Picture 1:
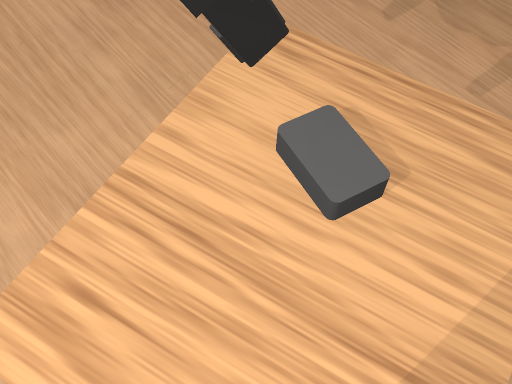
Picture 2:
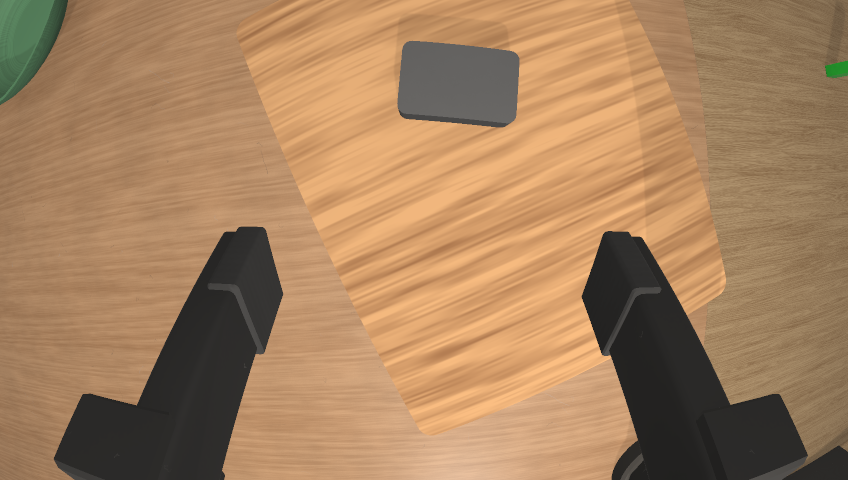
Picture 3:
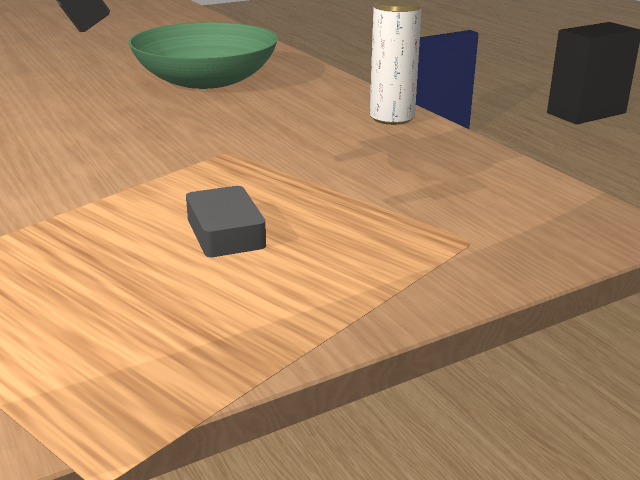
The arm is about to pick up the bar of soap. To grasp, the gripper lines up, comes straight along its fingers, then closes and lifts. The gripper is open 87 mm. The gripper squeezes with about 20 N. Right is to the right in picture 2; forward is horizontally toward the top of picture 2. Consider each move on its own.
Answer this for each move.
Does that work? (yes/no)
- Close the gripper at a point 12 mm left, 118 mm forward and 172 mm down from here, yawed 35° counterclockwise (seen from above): no
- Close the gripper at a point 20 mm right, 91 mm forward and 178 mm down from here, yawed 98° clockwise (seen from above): yes
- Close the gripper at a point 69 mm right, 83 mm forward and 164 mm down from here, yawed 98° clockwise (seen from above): no
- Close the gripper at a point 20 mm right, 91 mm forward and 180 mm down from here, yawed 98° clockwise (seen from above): yes
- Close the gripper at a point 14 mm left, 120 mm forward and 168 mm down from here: no
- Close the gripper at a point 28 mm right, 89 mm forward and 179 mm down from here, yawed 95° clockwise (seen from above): yes
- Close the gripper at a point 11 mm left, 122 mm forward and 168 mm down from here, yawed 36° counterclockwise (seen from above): no
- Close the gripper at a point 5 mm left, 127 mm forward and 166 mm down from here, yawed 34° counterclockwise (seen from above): no
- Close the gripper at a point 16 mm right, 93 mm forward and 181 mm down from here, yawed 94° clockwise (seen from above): yes
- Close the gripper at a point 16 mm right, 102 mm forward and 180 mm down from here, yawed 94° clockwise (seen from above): yes
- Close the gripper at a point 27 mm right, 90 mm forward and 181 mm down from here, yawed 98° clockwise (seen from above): yes
